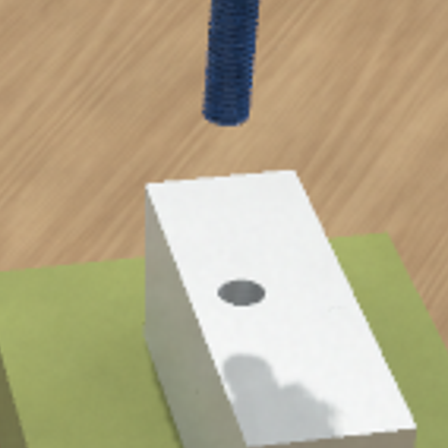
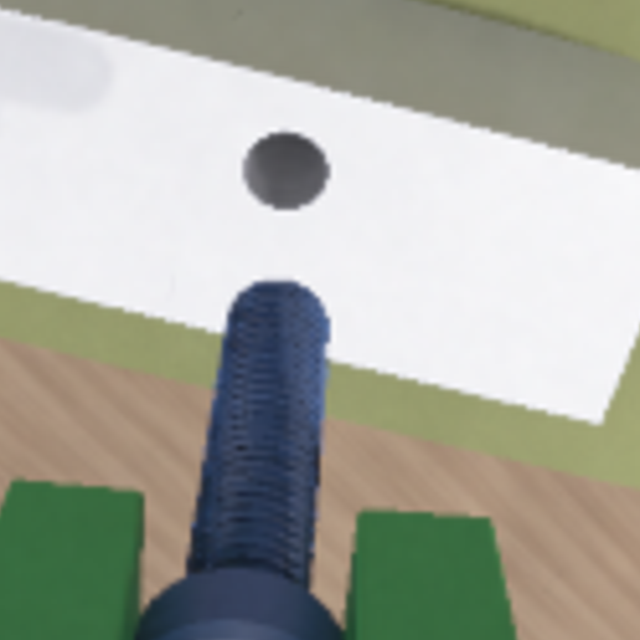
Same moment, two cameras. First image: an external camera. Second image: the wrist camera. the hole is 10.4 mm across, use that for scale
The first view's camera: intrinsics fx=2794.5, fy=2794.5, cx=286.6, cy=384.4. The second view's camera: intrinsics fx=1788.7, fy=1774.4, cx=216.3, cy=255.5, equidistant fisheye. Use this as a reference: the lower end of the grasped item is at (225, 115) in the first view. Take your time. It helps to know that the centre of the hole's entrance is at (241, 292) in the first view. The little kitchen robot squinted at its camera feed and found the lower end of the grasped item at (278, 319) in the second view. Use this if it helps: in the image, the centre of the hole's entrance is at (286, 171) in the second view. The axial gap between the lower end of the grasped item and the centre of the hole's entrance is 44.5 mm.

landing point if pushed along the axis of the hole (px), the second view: (290, 135)
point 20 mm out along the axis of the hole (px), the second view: (280, 247)
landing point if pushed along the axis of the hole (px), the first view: (220, 296)

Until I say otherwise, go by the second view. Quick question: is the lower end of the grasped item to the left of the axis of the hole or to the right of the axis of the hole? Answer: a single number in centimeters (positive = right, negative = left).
+0.03
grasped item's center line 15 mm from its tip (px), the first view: (231, 50)

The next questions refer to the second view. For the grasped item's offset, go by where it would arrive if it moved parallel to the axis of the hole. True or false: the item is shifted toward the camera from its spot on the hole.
True
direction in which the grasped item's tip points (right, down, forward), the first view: [-0.09, 0.81, 0.58]

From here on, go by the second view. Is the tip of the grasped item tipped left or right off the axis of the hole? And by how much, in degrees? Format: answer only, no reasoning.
right, 1.3°
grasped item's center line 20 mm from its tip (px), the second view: (264, 441)
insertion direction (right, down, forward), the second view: [0.06, -0.46, 0.89]

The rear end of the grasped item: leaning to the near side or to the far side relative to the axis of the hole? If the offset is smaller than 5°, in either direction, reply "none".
none

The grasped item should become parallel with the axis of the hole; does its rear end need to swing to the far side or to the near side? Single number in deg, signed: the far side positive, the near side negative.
-2.6
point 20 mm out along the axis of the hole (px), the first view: (244, 213)

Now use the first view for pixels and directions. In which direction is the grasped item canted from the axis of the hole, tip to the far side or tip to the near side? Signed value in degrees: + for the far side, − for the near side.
+0.1
